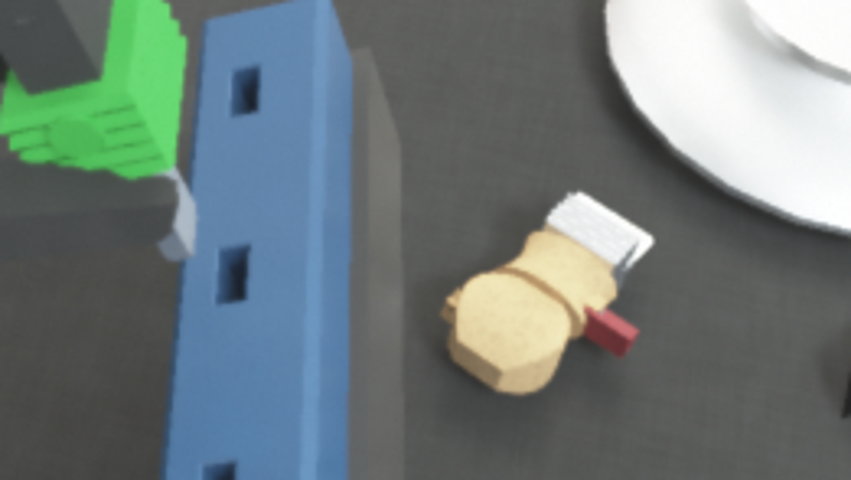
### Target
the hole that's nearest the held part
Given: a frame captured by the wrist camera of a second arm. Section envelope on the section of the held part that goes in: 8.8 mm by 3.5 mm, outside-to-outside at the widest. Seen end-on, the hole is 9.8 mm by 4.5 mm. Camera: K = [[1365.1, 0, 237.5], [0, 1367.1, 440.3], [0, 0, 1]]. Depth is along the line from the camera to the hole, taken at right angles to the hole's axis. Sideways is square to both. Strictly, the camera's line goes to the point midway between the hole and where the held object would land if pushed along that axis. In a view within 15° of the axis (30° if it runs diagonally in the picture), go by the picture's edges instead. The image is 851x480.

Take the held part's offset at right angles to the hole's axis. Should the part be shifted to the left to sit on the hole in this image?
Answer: No
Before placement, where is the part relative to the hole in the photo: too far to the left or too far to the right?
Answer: It's too far to the left.
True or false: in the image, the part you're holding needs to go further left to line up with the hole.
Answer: False
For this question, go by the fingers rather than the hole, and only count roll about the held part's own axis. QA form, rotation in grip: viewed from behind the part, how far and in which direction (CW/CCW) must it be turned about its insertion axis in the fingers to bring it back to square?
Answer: 10° CCW
